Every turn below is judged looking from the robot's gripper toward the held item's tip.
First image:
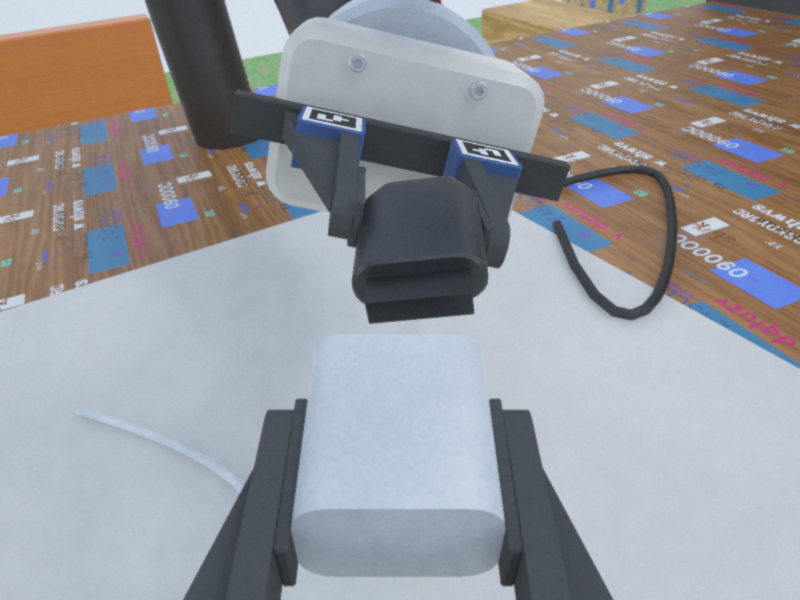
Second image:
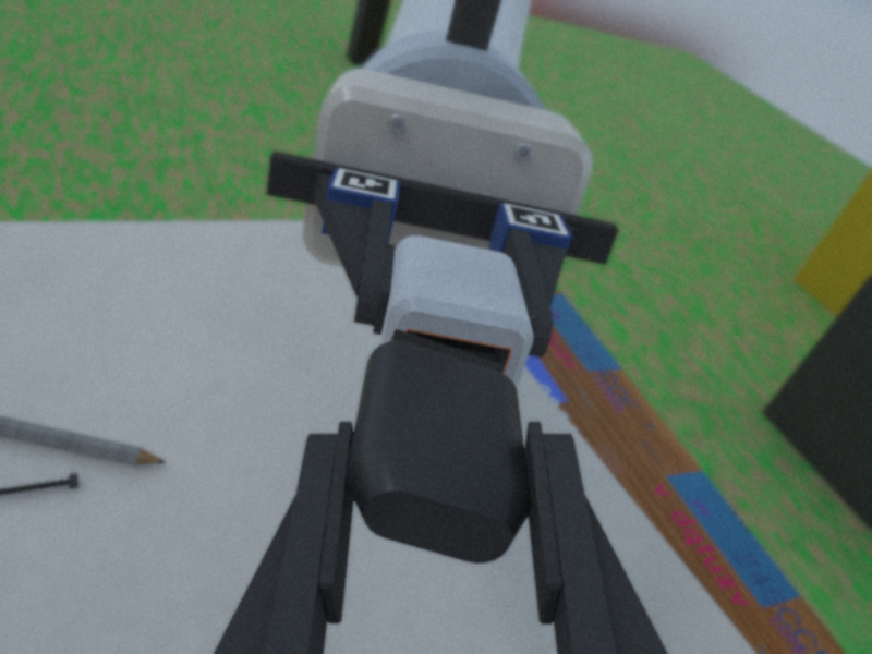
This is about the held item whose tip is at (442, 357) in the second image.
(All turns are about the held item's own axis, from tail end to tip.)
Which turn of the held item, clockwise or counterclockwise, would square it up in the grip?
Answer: counterclockwise
